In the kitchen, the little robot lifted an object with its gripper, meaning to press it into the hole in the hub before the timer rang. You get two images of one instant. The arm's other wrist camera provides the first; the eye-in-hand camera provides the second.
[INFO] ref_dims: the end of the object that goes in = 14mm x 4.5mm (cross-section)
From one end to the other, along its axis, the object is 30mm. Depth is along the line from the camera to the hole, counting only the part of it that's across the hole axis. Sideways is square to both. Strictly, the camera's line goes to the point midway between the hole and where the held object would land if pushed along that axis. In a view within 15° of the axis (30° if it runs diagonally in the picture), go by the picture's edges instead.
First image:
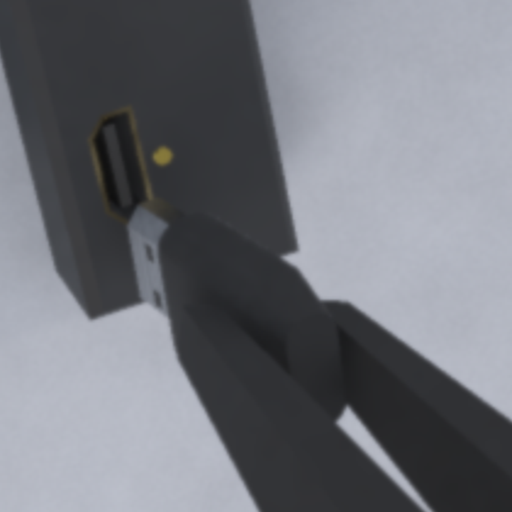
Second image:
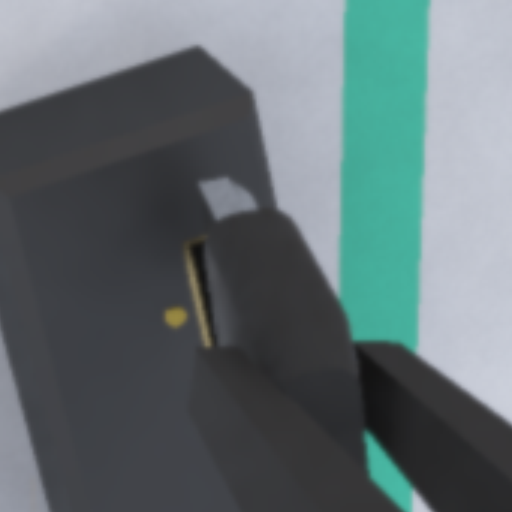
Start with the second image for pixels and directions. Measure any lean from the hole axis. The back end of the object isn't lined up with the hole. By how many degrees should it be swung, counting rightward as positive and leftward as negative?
+10.2°

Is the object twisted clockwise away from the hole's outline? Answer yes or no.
Yes

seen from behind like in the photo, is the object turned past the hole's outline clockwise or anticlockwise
clockwise

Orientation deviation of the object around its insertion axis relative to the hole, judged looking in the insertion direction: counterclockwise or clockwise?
clockwise

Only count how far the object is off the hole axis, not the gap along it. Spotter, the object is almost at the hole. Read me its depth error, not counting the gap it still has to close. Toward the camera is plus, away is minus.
+8 mm
